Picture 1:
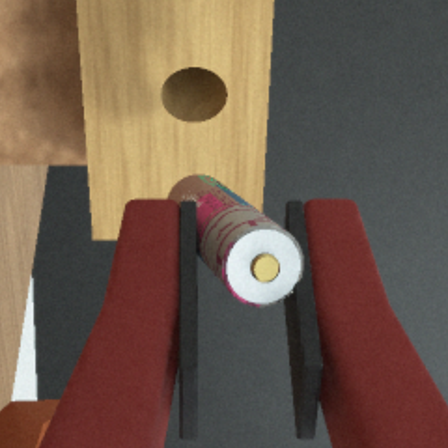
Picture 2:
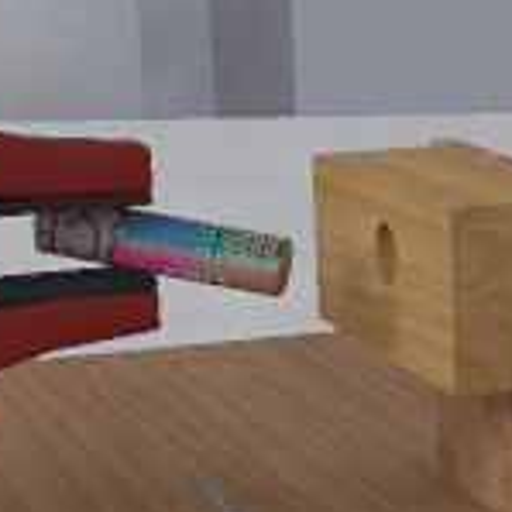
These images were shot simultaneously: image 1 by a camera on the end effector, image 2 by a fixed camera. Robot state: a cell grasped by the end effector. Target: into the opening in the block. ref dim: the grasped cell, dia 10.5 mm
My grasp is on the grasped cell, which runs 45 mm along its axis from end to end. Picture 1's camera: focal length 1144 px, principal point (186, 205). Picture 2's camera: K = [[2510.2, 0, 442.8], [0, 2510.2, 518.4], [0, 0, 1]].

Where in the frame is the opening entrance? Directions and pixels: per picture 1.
(194, 95)

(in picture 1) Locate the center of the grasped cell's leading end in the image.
(197, 205)

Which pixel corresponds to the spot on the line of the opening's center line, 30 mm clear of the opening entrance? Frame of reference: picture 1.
(195, 207)

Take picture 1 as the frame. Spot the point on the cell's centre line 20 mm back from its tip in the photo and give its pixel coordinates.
(223, 229)

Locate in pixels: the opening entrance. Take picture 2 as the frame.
(386, 254)

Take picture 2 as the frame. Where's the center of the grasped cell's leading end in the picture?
(286, 267)

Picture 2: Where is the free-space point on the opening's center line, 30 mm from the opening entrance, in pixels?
(224, 268)

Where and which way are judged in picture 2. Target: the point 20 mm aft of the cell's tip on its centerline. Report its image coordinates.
(174, 247)

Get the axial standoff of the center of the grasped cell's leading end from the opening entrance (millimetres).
20.9

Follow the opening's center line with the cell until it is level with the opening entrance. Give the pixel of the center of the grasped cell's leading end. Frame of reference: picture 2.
(399, 257)

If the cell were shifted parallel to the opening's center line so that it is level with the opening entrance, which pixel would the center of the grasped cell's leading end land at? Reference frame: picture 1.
(196, 129)

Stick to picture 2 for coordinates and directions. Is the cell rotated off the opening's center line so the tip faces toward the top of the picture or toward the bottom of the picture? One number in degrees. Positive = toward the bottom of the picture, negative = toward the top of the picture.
15

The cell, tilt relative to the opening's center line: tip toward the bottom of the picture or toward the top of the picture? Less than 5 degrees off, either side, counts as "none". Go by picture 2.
Down

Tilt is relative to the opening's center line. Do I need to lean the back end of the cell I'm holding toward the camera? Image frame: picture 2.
Yes.

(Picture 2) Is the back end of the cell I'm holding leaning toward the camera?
No.

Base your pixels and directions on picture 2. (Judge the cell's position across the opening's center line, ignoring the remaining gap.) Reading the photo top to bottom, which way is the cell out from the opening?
Toward the bottom

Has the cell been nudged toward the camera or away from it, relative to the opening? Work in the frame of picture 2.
Toward it

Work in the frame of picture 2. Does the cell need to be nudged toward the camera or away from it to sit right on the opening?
Away from it

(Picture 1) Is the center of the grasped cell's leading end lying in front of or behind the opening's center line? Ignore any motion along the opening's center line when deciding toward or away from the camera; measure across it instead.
Behind

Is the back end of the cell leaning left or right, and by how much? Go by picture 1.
Right, 11°

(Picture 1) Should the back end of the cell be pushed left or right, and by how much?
Left, 11°
